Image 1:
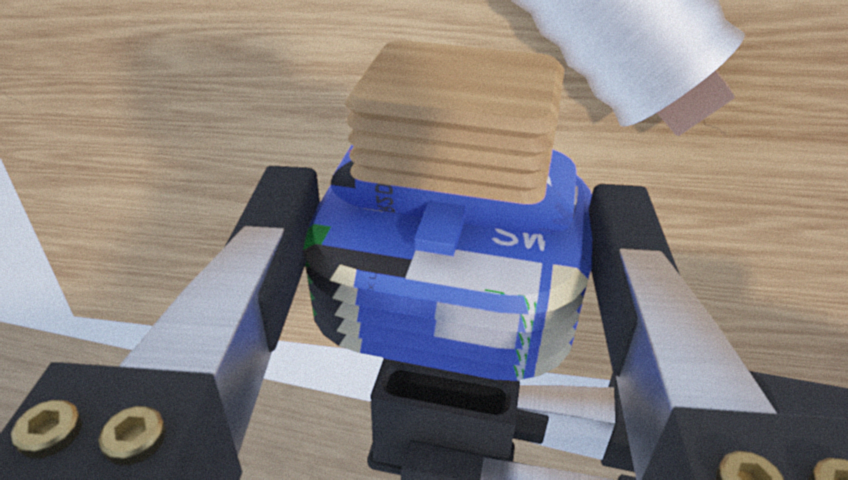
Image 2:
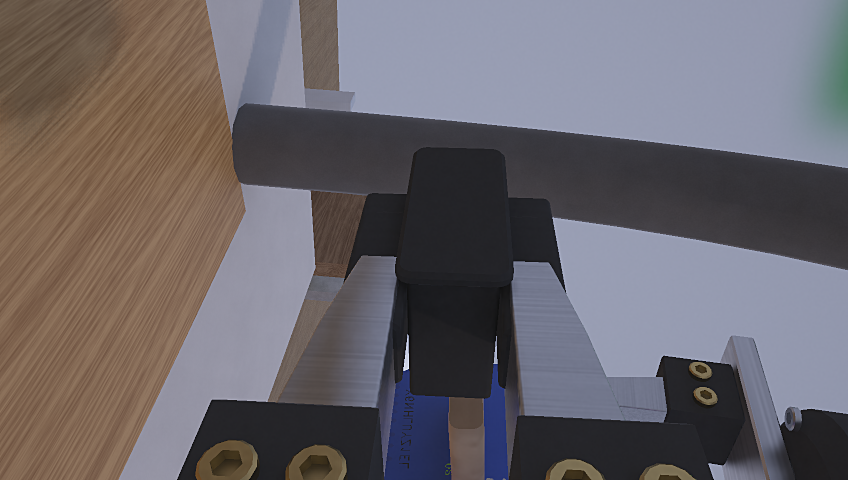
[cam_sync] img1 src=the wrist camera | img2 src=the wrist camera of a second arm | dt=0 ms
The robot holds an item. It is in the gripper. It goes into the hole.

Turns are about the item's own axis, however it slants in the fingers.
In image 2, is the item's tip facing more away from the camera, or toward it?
Toward
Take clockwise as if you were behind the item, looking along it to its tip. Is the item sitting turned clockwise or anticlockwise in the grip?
Clockwise
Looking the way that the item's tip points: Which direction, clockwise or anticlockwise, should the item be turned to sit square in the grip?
Anticlockwise
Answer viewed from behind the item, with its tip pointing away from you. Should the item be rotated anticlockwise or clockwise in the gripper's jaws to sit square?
Anticlockwise
